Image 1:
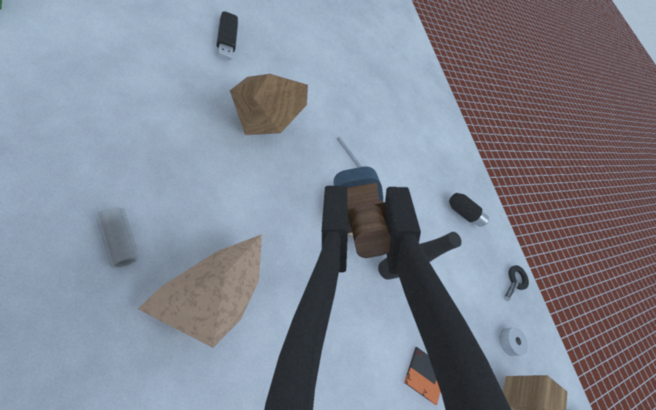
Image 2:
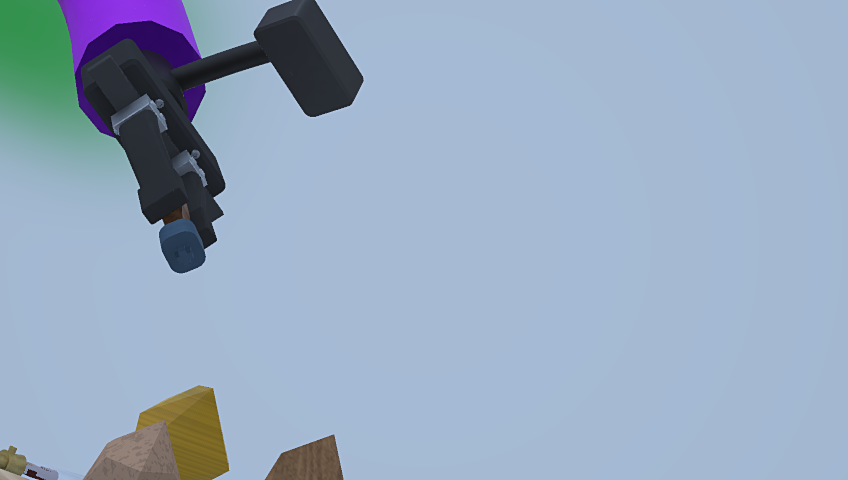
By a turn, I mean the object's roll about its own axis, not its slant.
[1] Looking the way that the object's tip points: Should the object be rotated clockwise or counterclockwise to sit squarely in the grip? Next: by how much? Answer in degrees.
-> Clockwise, 10.2 deg
